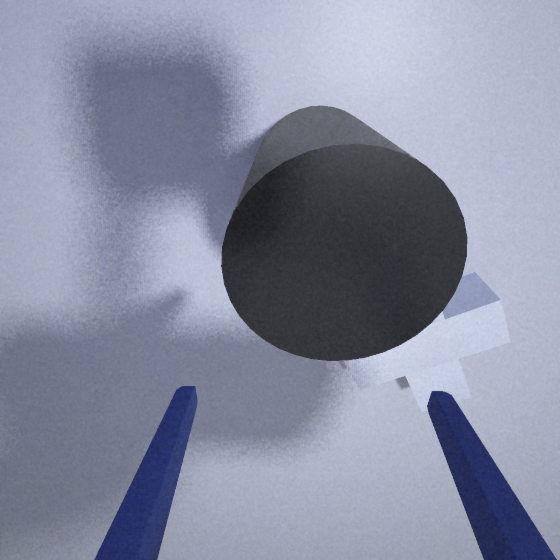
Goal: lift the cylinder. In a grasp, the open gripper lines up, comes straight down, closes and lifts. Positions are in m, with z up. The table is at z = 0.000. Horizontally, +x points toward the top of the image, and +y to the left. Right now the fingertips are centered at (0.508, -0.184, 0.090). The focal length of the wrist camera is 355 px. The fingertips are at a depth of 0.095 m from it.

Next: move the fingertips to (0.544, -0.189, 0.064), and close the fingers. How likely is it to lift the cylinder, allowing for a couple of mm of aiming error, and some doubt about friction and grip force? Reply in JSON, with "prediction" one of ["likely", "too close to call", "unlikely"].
{"prediction": "likely"}
